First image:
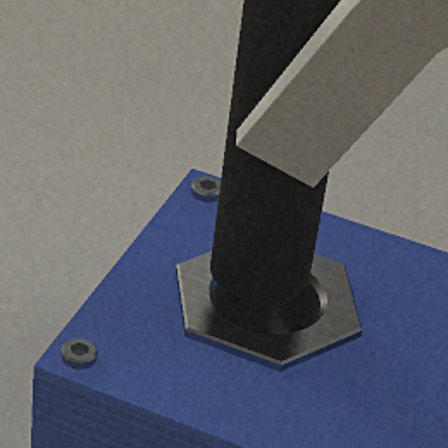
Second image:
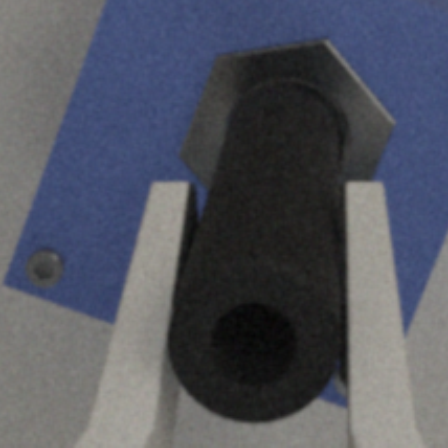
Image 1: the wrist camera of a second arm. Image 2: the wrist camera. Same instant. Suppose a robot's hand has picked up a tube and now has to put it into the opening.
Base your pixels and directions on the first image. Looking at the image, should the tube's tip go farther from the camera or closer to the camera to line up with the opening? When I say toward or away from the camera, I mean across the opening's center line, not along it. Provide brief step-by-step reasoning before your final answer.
The first image: tip at (259, 270), opening at (267, 294)
The second image: tip at (281, 141), opening at (286, 141)
Let g be the gap along the axis, d the offset away from the first image's camera, and s the offset to the right in the first image
s ≈ -2.0 mm
In the first image it looks 3.9 mm out along the axis: 0.77 g + 0.64 d = 3.9
In the second image it looks -0.8 mm across the axis (right is positive): 1.0 d + 0.05 s = -0.8
Solving: g = 5.6 mm, d = -0.7 mm
Final answer: Farther
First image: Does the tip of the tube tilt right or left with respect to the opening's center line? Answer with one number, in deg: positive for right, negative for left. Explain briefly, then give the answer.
Tip at (259, 270)
30 mm back along its center line: (283, 120)
If it were straight, that would be at (283, 120)
The difference has a component of 0.0 px right
At about 6.55 px/mm, that's 0.0 / 6.55 = 0.0 mm
Its tail end leans asin(0.0 / 30) = 0° that way
Final answer: 0
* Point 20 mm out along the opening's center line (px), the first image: (283, 200)
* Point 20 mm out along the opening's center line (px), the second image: (280, 192)
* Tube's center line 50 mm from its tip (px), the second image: (258, 312)
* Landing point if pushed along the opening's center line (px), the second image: (283, 128)
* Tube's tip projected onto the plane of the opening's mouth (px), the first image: (255, 295)
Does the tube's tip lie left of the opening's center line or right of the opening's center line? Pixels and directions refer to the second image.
Left
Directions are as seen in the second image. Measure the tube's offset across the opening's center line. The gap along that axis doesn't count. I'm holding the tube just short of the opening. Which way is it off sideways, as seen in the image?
Left.
